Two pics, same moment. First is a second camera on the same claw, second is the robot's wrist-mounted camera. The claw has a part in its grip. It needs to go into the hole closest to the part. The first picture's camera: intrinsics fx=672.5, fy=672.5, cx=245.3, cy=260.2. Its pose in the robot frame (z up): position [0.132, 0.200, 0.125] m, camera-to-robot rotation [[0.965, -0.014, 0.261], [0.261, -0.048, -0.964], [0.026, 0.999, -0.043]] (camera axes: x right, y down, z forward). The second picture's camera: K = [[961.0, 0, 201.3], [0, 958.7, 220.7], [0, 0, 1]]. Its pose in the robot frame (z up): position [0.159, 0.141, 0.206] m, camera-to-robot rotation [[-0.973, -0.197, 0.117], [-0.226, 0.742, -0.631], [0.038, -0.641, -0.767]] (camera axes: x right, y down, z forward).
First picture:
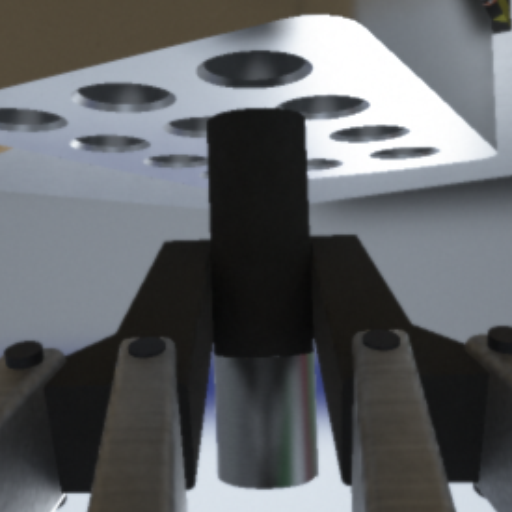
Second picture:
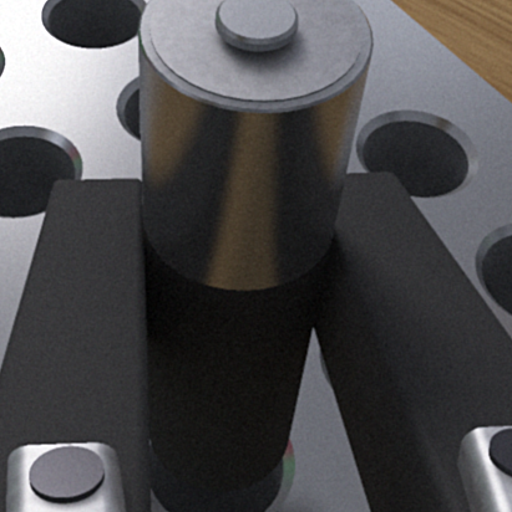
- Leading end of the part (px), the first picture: [255, 119]
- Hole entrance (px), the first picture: [254, 71]
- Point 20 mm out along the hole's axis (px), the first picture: [257, 178]
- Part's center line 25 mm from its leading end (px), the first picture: [260, 254]
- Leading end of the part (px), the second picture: [219, 426]
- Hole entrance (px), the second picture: [215, 459]
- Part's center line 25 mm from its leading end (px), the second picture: [229, 317]
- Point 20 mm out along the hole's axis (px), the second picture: [223, 384]
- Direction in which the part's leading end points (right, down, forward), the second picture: [-0.03, 0.64, 0.77]
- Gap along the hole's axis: 9 mm
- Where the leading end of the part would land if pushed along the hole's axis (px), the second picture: [215, 457]
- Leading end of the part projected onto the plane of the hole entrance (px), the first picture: [254, 71]
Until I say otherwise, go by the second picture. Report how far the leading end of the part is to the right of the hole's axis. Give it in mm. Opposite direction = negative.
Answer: 0
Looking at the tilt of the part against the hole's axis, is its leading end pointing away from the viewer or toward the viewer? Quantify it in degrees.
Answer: 0°
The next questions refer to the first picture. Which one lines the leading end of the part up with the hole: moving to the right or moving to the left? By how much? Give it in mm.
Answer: 0 mm
